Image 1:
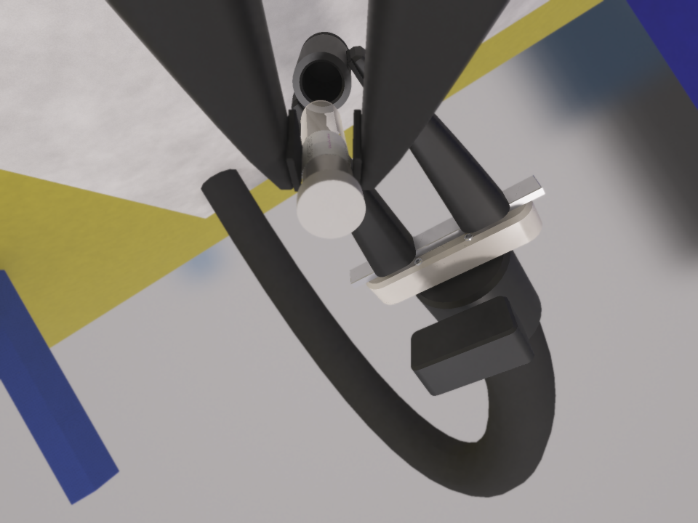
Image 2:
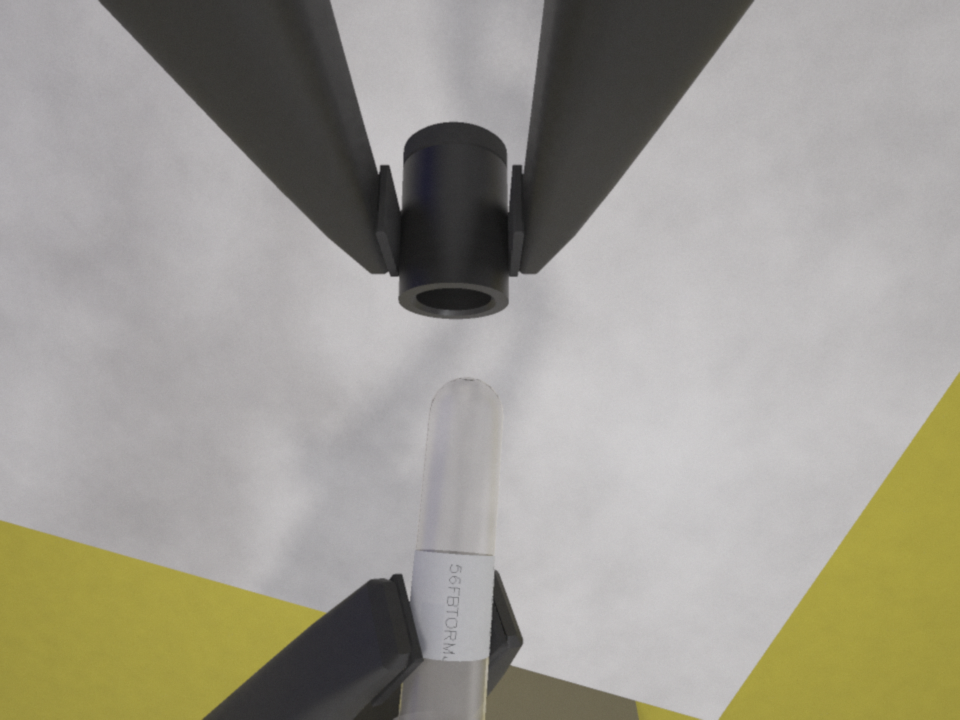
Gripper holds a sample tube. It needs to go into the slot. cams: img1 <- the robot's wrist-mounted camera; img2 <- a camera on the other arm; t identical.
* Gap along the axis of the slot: 19.2 mm
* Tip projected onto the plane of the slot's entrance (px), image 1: (322, 98)
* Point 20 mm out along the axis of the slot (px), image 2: (452, 386)
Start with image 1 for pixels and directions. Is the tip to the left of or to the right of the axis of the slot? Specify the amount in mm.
0.9 mm right
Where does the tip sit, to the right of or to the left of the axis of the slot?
Right
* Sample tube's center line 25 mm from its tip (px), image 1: (323, 139)
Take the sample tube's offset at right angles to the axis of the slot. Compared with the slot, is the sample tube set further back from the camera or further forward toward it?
Further back
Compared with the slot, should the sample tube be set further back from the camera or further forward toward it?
Further forward
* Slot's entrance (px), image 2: (453, 302)
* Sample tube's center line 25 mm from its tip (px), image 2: (459, 496)
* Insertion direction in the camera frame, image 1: [-0.01, -0.64, 0.77]
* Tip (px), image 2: (469, 378)
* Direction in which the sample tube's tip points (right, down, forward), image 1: [-0.10, -0.64, 0.76]
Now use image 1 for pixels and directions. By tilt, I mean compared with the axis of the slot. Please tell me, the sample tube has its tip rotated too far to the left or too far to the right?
Too far to the left.
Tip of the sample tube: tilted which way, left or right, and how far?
5.1° to the left
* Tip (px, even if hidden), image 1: (320, 114)
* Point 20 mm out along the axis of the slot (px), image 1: (319, 99)
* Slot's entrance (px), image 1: (322, 83)
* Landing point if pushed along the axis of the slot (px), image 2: (469, 295)
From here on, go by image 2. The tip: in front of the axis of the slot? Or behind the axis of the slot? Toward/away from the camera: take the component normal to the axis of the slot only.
In front
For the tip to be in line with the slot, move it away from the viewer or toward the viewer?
Away
